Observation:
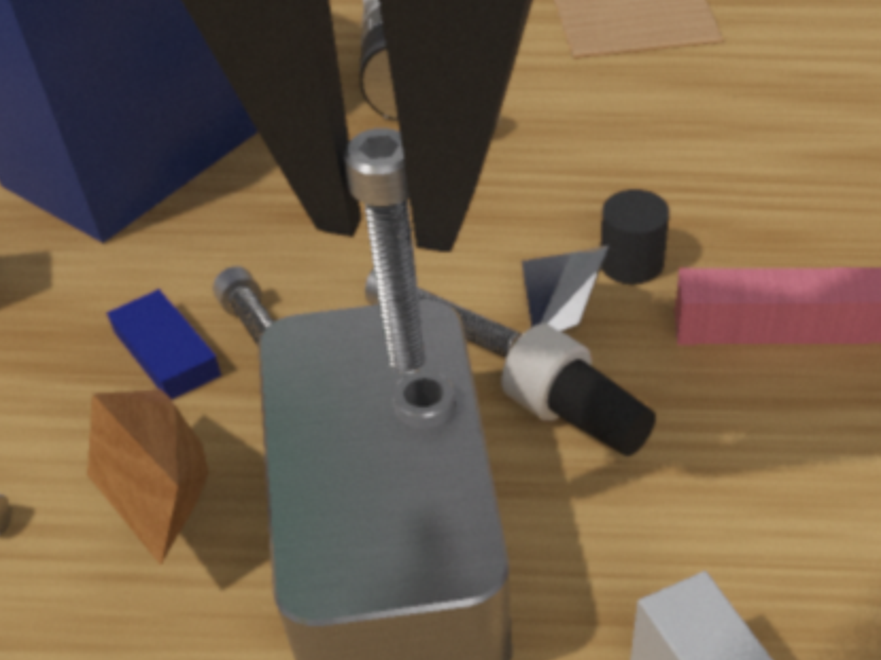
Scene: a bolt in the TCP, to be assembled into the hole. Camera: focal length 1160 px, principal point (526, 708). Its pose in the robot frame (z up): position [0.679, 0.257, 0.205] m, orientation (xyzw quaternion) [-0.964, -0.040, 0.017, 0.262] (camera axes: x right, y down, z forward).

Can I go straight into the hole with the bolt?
No. Move the bolt 0.003 m right and 0.014 m away from the camera. Then push it straight in.

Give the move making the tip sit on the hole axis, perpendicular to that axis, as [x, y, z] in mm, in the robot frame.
[-0.4, 13.9, 0.0]

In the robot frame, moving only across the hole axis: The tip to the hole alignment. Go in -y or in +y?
+y

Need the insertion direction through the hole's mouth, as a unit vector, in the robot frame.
[0.00, 0.00, -1.00]
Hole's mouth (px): (423, 392)
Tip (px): (407, 361)
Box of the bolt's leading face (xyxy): [389, 348, 425, 374]
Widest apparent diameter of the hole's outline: 41 px
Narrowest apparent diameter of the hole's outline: 29 px
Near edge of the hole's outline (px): (425, 407)
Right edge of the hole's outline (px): (443, 390)
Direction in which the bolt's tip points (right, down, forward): [0.01, 0.51, 0.86]
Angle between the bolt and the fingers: 2°
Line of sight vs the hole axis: 46°
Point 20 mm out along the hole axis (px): (415, 324)
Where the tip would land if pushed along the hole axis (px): (417, 437)
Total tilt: 0°
